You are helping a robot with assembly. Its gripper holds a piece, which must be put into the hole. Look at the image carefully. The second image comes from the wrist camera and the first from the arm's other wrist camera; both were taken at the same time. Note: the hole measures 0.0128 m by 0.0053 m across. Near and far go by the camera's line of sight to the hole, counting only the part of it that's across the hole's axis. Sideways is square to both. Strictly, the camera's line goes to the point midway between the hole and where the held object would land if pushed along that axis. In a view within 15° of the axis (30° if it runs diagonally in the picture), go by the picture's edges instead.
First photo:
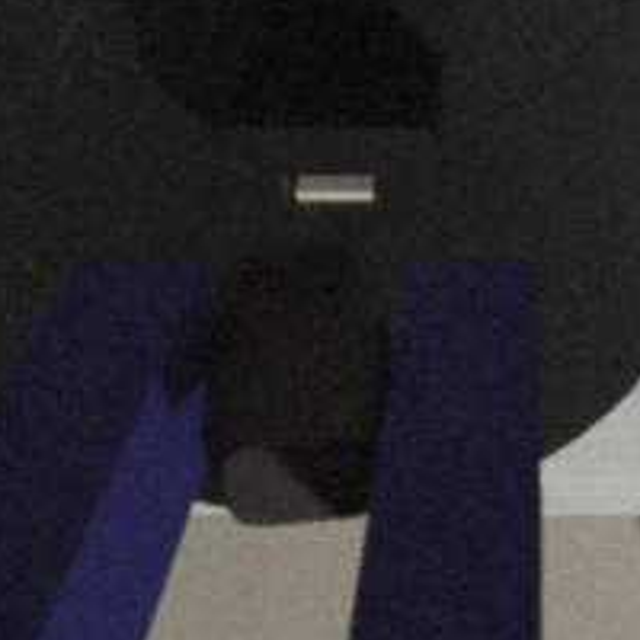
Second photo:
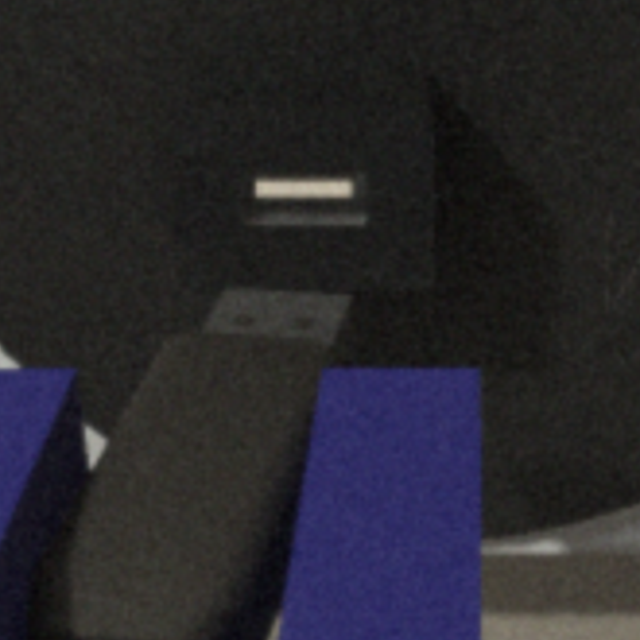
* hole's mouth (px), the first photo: (333, 193)
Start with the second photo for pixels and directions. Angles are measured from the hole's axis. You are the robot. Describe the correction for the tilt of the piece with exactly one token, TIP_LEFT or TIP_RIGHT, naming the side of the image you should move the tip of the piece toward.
TIP_LEFT
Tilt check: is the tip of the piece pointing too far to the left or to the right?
right
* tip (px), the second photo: (291, 312)
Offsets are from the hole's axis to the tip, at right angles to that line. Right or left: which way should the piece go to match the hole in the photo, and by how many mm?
Left, 3 mm
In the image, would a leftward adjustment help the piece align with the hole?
Yes
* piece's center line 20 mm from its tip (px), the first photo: (303, 326)
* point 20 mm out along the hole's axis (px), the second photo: (282, 250)
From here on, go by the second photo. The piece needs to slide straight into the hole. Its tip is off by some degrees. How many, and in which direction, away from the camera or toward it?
15 degrees, toward the camera.
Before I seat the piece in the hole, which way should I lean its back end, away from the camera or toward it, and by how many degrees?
Toward the camera, by 15 degrees.
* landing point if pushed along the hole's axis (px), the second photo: (310, 253)
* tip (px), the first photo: (302, 251)
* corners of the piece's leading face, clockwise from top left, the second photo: (224, 286), (353, 294), (356, 337), (229, 329)
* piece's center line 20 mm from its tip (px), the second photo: (233, 433)
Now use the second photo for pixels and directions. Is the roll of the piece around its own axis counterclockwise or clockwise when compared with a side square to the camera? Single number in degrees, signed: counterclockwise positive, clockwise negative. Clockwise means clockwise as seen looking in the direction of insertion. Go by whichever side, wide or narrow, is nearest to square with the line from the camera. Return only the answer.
26
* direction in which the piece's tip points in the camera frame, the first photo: [-0.15, -0.46, 0.88]
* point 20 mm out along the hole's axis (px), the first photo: (313, 288)
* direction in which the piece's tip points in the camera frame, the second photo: [0.15, -0.59, 0.79]
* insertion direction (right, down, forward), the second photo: [0.00, -0.40, 0.91]
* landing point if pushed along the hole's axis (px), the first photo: (324, 155)
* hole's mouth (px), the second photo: (303, 199)
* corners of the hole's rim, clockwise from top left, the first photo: (280, 175), (382, 175), (385, 210), (285, 210)
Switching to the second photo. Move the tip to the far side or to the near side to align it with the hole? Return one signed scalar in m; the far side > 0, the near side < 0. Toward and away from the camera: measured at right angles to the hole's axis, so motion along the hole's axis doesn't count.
-0.005
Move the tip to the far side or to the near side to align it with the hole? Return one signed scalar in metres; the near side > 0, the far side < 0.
0.005
